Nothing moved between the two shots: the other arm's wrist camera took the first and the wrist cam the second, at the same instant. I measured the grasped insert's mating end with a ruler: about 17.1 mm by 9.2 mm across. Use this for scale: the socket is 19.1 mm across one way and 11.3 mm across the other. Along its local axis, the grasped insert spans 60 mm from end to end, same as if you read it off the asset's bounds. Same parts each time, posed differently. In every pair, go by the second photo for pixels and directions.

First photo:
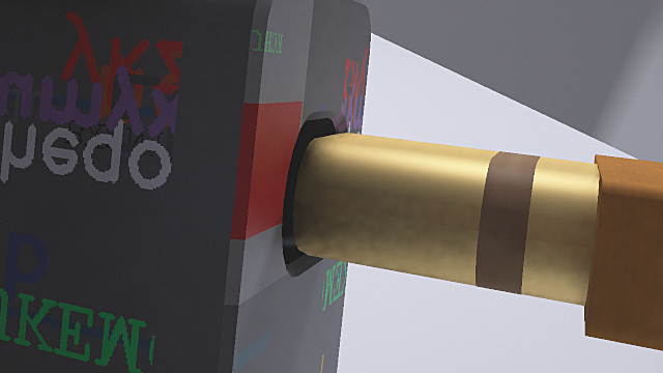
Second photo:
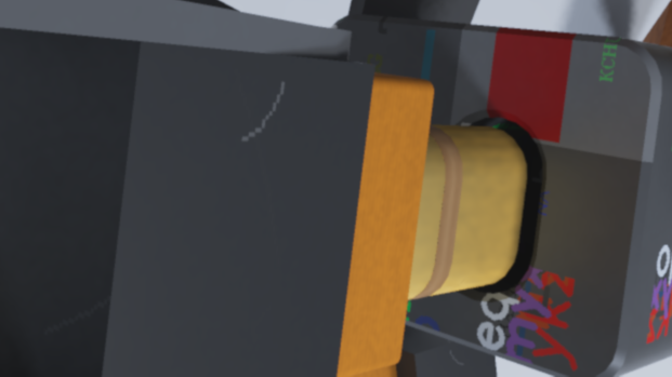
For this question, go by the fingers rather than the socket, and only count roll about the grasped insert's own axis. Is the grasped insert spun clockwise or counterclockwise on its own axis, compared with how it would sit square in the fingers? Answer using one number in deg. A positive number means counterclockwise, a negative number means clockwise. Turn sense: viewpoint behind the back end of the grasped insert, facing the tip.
0

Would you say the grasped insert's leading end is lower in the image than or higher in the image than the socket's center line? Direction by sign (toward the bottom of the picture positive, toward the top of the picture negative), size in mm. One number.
0
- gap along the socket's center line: 0 mm

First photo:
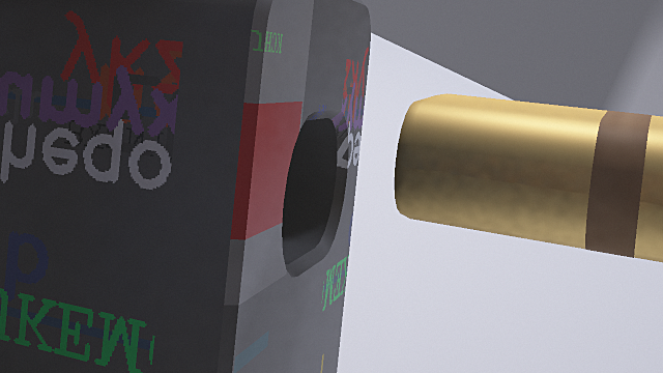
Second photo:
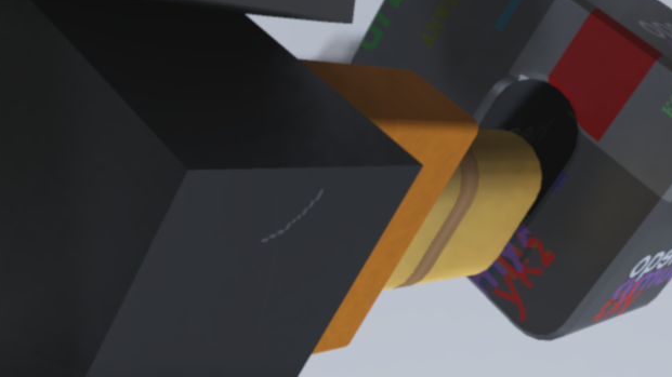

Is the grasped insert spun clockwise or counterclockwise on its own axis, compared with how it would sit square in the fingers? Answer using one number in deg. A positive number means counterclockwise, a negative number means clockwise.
-26

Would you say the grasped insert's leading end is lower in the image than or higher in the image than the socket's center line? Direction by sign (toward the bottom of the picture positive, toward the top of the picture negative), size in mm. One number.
5
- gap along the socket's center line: 7 mm

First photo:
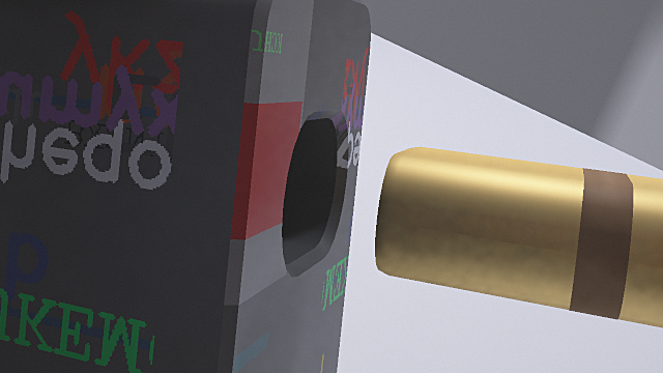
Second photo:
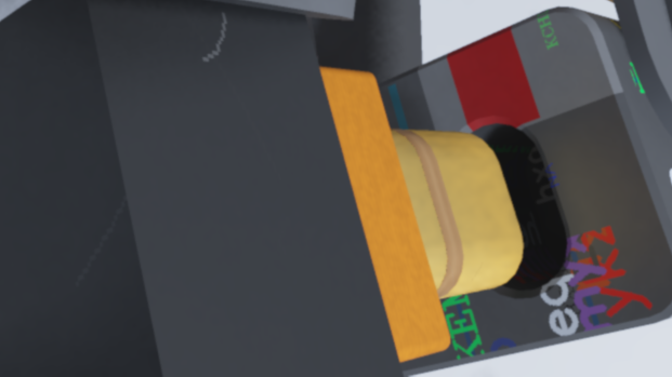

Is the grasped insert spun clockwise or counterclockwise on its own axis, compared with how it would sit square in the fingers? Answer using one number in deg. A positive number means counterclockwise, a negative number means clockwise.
28

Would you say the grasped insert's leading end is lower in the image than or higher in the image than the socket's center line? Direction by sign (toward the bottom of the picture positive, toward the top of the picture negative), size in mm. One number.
0
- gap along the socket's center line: 6 mm

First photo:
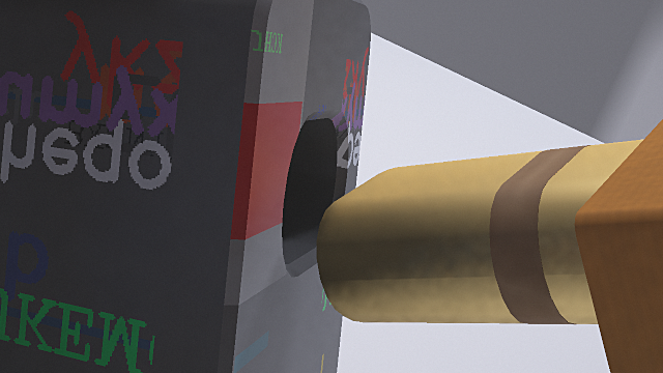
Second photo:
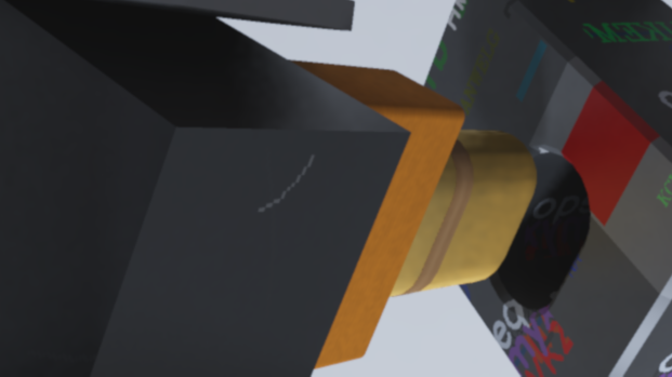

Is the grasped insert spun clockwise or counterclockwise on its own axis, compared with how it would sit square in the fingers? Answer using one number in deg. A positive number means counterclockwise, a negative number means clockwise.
-18

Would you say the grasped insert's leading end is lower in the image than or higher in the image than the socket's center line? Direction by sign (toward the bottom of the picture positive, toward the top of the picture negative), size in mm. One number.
-3
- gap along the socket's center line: 5 mm

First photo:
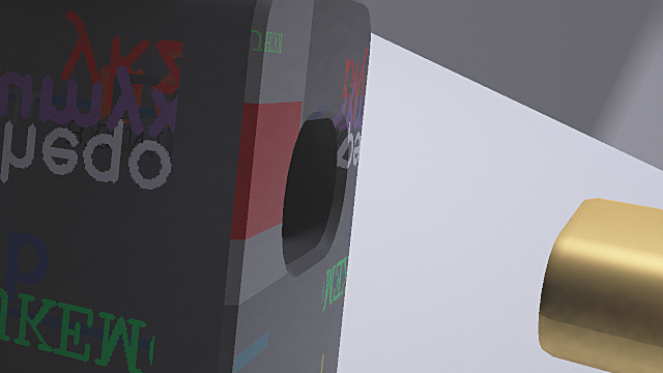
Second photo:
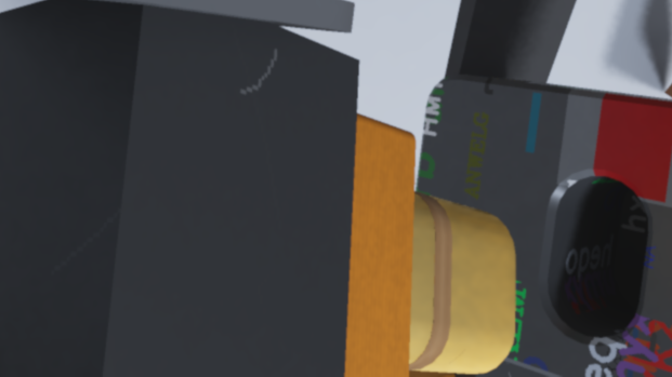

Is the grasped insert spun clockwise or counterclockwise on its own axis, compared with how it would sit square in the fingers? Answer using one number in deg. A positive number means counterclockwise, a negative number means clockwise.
14

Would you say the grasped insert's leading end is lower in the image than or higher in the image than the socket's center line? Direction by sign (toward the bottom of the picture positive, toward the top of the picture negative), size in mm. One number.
1
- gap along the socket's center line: 19 mm
